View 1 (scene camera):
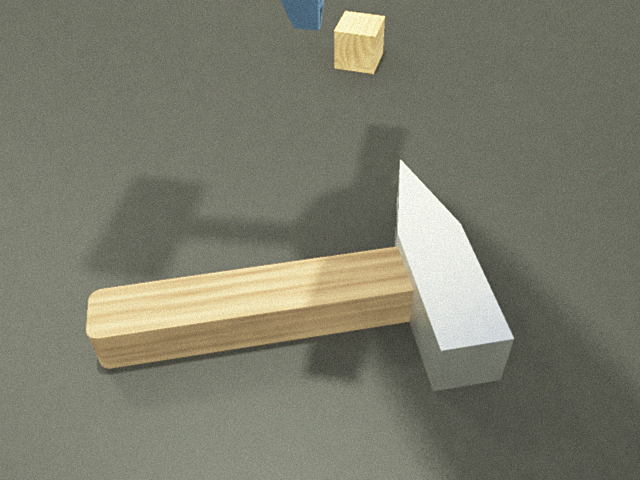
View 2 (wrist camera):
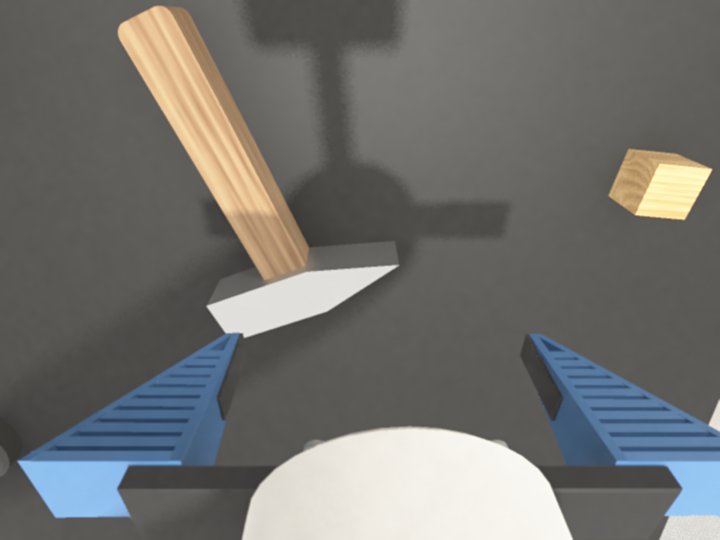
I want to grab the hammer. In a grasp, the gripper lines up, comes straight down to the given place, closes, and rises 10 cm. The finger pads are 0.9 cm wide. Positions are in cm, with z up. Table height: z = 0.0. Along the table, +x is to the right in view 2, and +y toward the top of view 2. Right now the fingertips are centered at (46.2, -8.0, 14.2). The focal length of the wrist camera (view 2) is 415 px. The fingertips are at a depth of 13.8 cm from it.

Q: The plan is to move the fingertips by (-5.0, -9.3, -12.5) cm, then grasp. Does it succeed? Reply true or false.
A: false

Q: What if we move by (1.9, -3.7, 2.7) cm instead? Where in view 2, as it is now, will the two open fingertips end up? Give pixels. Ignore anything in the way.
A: (301, 489) and (586, 488)

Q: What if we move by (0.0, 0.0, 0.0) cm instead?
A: (245, 343) and (522, 344)
